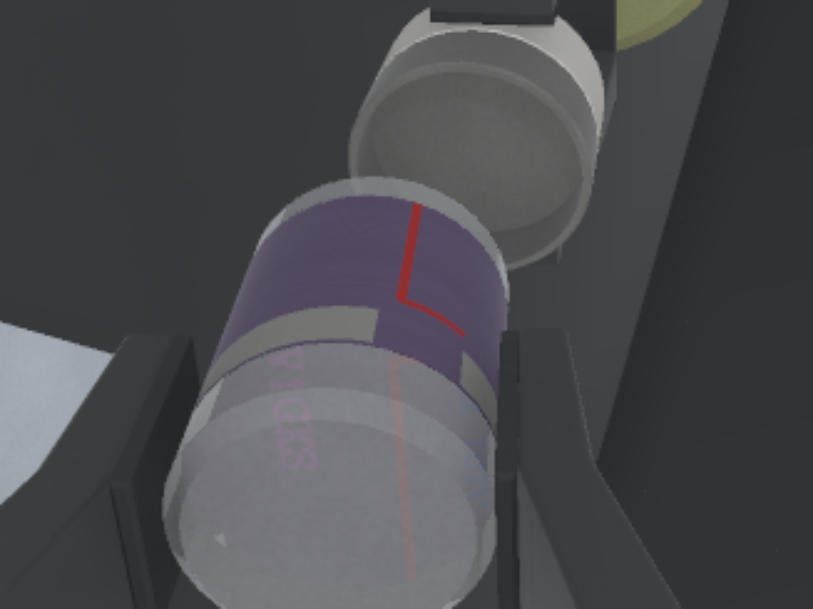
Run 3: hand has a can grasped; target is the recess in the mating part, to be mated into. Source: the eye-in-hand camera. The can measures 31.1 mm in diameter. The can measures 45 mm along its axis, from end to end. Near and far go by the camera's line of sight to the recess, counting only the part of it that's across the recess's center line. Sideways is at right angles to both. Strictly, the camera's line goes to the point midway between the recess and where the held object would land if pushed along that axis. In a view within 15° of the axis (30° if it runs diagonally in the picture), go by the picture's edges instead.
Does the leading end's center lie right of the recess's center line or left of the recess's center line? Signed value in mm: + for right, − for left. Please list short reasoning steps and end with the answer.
Leading end at (382, 281), recess at (469, 173)
Gap along the axis ≈ 27.9 mm
Pushed straight in, it lands at (426, 165)
Its miss has a component of 43.5 px left
Scale that way ≈ 7.11 px/mm
Offset = 43.5 / 7.11 = 6.1 mm
So: -6.1
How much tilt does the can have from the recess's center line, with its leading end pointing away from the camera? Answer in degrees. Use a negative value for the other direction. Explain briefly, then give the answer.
Leading end at (382, 281)
30 mm back along its center line: (350, 436)
If it were straight, that would be at (317, 451)
The difference has a component of 22.6 px towards the camera
At about 7.04 px/mm, that's 22.6 / 7.04 = 3.2 mm
Its rear end leans asin(3.2 / 30) = 6° that way, so its leading end points away from the camera
So: 6
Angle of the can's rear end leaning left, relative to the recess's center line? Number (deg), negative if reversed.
-5
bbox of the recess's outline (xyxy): [356, 72, 581, 266]
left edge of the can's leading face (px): (273, 251)
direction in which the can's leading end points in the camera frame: [-0.05, -0.45, 0.89]
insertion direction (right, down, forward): [0.06, -0.52, 0.85]
